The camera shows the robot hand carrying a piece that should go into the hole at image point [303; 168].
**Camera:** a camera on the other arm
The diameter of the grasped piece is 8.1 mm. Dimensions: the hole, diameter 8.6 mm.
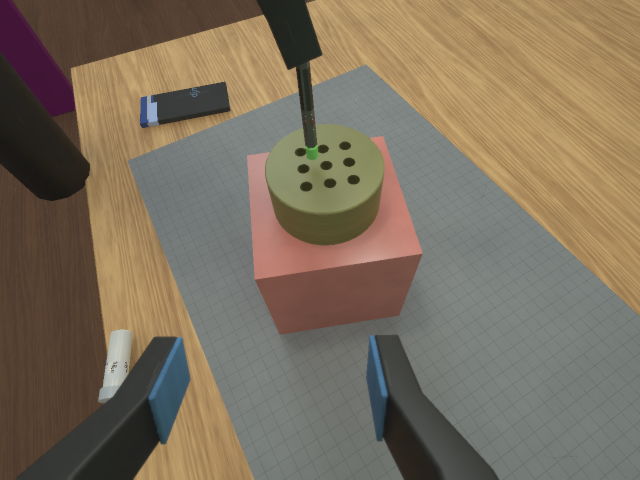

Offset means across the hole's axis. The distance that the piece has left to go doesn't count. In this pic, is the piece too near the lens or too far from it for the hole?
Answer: Too far
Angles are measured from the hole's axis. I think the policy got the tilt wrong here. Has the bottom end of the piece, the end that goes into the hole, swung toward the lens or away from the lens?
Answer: toward
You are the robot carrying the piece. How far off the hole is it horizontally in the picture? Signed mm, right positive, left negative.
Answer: +7 mm
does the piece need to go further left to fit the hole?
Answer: yes
